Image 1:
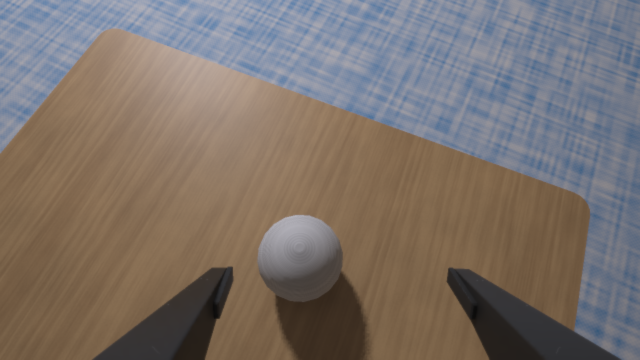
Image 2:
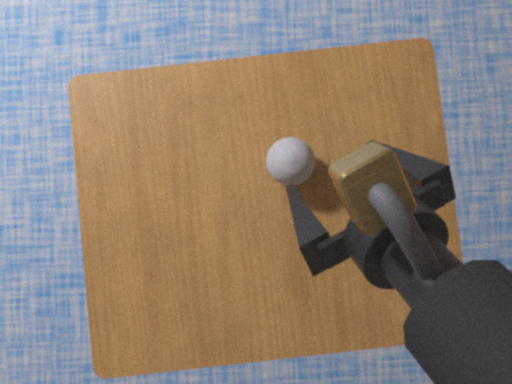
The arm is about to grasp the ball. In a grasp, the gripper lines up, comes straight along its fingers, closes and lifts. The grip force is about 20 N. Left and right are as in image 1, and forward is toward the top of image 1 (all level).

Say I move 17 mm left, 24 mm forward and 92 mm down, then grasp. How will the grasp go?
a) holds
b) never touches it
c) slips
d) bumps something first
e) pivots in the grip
a
